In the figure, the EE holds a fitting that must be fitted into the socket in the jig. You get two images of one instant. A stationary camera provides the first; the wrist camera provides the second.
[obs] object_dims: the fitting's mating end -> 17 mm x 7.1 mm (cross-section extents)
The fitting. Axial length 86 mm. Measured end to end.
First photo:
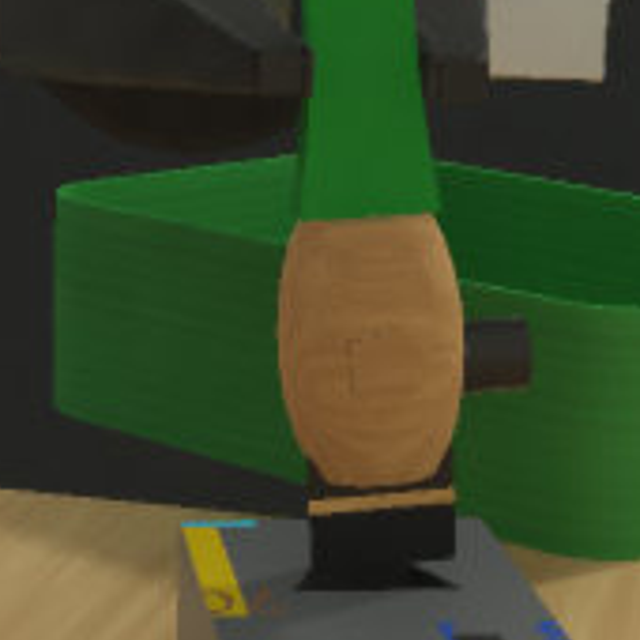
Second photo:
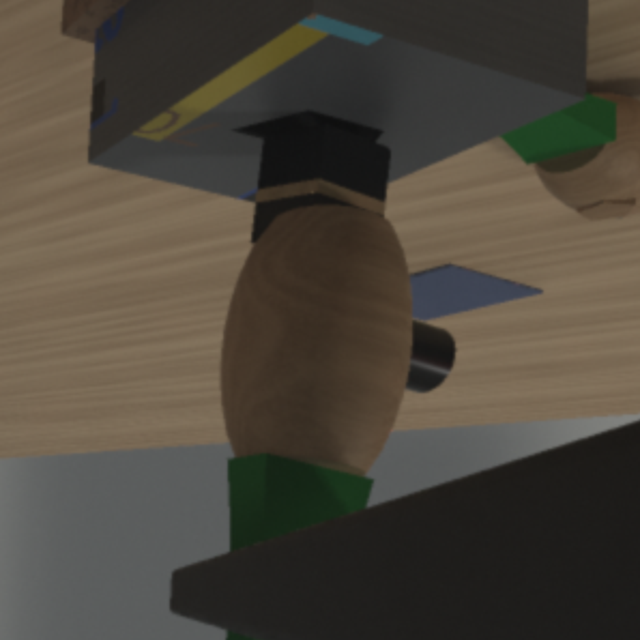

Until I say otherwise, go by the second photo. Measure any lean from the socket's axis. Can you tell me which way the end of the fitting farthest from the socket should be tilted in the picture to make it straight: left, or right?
Right

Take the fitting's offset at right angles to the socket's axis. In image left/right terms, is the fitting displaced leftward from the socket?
No

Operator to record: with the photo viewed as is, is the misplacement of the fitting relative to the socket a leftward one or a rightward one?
Rightward

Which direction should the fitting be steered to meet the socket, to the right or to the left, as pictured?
It should be steered to the left.

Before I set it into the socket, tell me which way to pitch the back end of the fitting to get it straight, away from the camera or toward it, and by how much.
Away from the camera by 3.4°

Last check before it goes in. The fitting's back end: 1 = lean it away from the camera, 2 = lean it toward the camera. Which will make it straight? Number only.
1
